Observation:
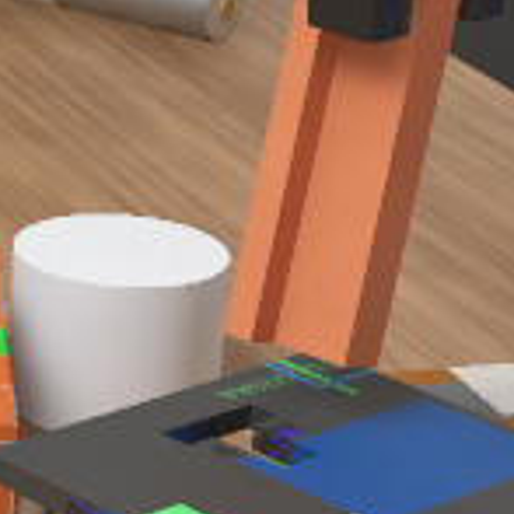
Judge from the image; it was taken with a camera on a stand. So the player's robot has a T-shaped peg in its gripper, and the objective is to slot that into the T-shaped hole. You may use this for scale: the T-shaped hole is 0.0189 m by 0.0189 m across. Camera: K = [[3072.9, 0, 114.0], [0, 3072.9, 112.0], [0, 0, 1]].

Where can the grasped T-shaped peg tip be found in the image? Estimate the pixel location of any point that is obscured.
x=311, y=350

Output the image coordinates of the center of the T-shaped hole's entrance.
x=253, y=439

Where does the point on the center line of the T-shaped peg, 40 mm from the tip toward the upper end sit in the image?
x=370, y=82

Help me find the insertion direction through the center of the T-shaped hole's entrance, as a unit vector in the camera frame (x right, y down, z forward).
[-0.07, 0.96, 0.29]

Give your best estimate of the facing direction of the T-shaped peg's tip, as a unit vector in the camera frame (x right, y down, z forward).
[-0.21, 0.97, 0.09]

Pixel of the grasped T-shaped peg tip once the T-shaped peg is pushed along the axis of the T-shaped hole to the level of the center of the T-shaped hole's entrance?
x=305, y=407

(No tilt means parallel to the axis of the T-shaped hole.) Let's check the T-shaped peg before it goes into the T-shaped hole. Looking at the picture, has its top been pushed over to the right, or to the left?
Right

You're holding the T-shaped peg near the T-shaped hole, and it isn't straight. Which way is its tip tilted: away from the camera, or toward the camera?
toward

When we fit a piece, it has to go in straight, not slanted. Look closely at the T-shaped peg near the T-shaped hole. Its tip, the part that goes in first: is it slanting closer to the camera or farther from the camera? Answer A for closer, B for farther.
A

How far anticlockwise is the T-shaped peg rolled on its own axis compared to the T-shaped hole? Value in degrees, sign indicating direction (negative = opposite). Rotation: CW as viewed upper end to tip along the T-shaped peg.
2

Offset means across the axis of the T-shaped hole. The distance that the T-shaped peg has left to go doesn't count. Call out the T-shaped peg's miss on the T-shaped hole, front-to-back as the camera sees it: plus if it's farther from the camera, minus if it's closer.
+14.0 mm
